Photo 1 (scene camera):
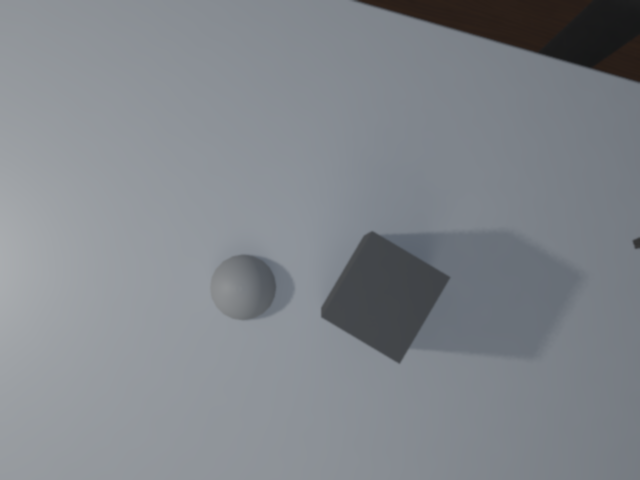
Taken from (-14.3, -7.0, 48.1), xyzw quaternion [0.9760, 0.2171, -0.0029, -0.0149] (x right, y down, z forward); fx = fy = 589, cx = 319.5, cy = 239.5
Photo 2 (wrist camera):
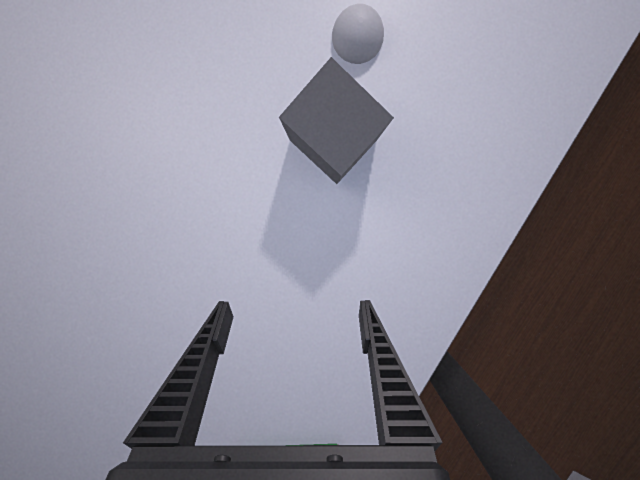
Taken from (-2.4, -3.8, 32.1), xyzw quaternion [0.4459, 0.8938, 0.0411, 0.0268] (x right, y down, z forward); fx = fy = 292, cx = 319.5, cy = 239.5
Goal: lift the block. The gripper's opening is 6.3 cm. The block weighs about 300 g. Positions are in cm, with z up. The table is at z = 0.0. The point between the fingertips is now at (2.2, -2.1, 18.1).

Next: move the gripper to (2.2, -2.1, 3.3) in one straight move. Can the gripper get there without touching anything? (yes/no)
yes

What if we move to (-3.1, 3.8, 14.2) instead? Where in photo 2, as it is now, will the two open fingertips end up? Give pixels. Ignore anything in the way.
(378, 277) and (479, 276)

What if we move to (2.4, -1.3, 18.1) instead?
(242, 321) and (369, 320)

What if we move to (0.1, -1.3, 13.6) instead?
(282, 267) and (381, 266)

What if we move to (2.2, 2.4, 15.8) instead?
(306, 340) and (415, 339)

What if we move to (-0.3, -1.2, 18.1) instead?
(276, 279) and (406, 278)

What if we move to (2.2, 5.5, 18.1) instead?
(353, 397) and (478, 396)

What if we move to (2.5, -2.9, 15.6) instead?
(231, 290) and (340, 289)

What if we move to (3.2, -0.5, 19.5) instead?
(238, 356) and (378, 355)
